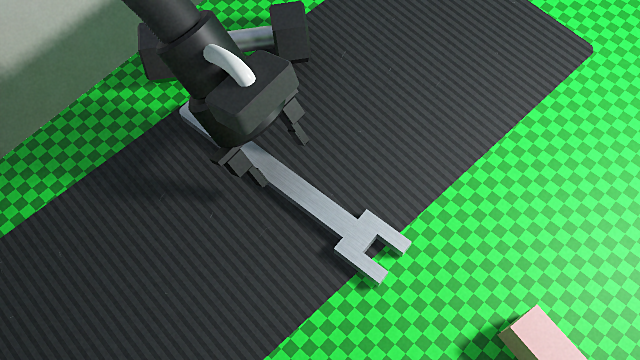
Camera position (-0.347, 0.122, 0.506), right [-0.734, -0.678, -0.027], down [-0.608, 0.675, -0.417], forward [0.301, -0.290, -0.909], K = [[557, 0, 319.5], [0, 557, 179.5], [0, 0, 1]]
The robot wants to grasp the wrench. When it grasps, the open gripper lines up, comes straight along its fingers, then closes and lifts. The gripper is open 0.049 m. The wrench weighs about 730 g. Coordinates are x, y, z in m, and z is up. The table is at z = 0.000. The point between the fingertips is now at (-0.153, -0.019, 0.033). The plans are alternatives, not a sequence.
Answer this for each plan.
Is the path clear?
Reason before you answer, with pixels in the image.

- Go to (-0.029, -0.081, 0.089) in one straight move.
Path of the gripper's tip: (283, 163) to (232, 16)
Height above the table: 0.033 m to 0.089 m
Nothing is in the way.
Answer: Yes

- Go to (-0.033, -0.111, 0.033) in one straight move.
Path of the gripper's tip: (283, 163) to (263, 37)
Height above the table: 0.033 m to 0.033 m
After 0.084 m, a finger hits the dumbbell at (275, 31).
Answer: No

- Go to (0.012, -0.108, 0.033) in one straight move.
Path of the gripper's tip: (283, 163) to (232, 16)
Height above the table: 0.033 m to 0.033 m
After 0.116 m, a finger hits the dumbbell at (264, 41).
Answer: No
